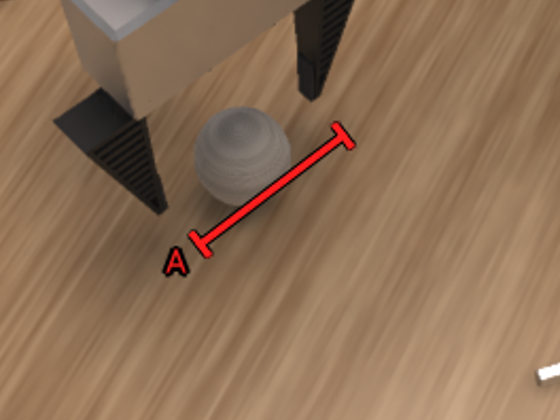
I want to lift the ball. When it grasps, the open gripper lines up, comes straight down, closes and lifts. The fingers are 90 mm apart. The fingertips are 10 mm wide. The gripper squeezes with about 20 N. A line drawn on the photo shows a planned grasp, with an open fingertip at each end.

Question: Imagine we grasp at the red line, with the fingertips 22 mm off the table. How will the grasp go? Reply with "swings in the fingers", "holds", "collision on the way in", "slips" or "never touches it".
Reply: slips
